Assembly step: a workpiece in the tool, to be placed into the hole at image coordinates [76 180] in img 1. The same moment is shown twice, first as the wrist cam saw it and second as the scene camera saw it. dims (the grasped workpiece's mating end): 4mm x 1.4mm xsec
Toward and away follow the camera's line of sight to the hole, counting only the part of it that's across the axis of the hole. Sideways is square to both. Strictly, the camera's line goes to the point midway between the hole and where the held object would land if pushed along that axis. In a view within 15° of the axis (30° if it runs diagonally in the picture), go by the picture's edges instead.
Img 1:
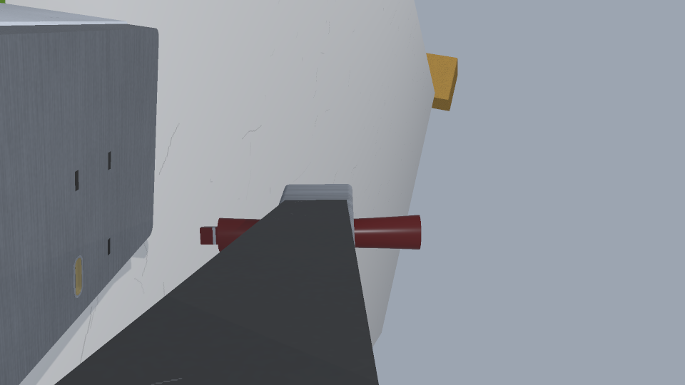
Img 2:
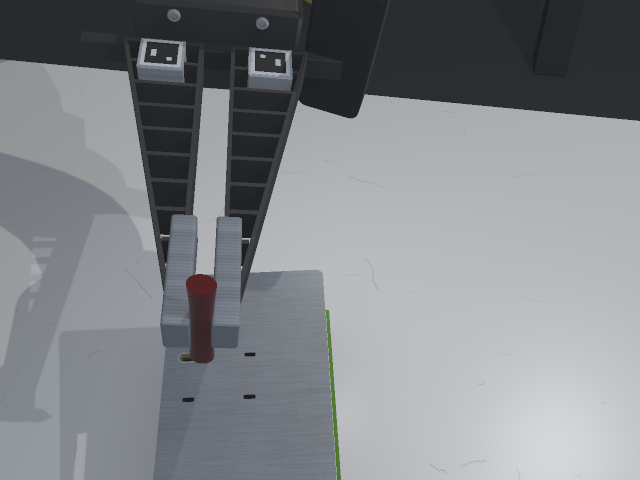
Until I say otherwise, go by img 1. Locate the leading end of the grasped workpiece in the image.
[200, 235]
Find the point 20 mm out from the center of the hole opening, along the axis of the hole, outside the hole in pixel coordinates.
[175, 193]
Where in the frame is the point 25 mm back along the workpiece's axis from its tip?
[307, 233]
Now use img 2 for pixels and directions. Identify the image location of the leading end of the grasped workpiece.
[202, 360]
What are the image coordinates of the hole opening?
[249, 354]
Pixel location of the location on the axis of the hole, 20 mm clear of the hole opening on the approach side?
[244, 331]
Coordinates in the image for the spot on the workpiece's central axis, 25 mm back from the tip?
[201, 327]
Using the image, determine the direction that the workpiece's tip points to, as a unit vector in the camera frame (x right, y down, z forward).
[-0.15, 0.56, 0.82]
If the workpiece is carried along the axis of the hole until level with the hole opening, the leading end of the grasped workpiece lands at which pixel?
[212, 384]
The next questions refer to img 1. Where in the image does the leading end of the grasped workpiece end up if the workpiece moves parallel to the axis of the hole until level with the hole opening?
[100, 222]
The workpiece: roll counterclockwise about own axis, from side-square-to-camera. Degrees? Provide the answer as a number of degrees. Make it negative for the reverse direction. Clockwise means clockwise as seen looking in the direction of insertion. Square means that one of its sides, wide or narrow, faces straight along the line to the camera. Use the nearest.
13
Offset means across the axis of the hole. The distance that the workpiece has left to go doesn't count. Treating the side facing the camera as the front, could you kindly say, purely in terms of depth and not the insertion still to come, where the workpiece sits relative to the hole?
Behind it
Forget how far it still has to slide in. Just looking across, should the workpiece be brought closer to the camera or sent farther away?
closer
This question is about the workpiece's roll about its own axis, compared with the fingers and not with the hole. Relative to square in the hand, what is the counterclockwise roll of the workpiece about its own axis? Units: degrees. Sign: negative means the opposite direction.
-9
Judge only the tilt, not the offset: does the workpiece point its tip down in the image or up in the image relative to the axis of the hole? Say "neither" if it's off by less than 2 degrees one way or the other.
Down
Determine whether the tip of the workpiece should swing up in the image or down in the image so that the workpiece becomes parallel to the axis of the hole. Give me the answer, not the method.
Up
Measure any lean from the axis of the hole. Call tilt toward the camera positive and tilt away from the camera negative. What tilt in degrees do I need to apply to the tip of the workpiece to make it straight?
+3°
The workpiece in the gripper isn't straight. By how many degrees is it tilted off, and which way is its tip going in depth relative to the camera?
3°, tip away from the camera
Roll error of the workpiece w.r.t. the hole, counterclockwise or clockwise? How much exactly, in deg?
9 degrees clockwise
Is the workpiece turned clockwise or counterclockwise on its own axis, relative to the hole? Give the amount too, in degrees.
9 degrees clockwise
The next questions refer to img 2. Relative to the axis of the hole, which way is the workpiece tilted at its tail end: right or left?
Right
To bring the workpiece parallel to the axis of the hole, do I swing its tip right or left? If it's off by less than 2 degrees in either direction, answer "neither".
Right
